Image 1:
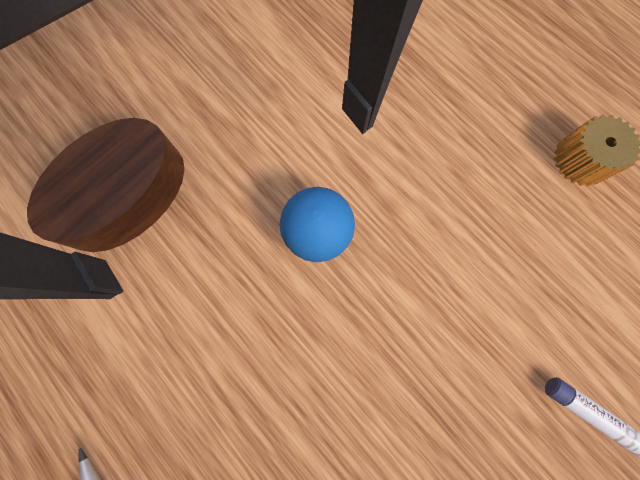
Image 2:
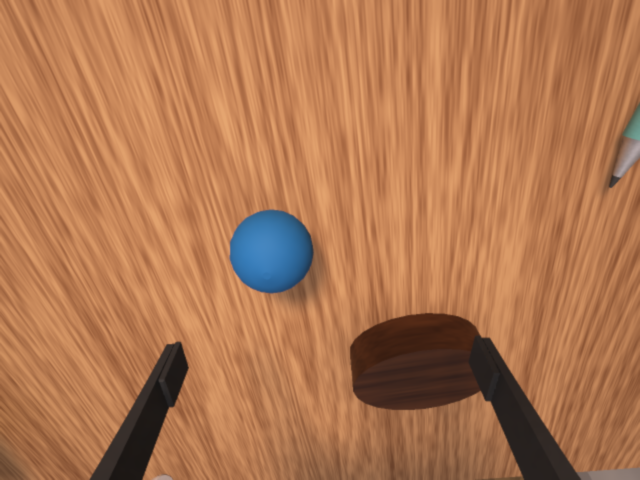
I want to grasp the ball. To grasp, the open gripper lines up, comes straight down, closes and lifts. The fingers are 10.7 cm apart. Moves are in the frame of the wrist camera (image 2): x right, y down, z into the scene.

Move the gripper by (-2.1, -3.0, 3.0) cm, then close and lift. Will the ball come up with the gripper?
Yes

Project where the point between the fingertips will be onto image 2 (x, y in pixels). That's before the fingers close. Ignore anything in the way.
(280, 266)
